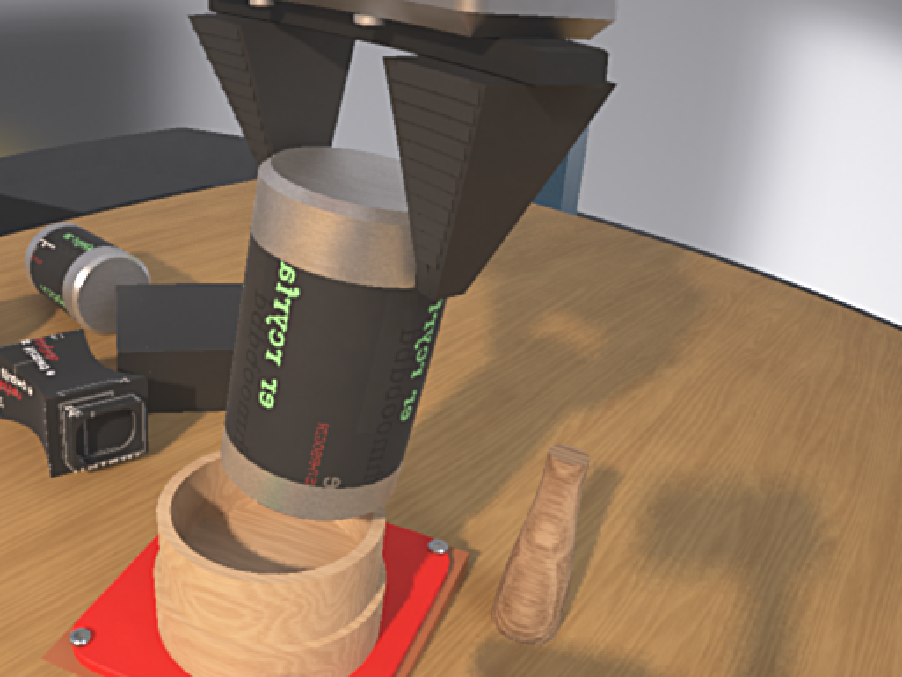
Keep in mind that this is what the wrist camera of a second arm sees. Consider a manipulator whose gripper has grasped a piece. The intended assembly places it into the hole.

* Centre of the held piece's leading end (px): (307, 469)
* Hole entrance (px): (271, 506)
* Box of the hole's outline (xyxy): [170, 450, 373, 574]
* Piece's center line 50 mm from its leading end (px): (347, 273)
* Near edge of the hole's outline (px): (267, 574)
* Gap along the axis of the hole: 12 mm
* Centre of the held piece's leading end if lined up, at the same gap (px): (272, 465)
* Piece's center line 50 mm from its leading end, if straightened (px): (314, 269)
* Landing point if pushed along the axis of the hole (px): (305, 511)

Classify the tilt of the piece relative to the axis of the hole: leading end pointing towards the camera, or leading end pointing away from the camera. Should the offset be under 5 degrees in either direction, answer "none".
none

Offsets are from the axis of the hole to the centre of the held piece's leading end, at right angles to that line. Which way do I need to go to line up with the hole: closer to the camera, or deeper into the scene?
Deeper into the scene.

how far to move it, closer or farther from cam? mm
farther, 1 mm
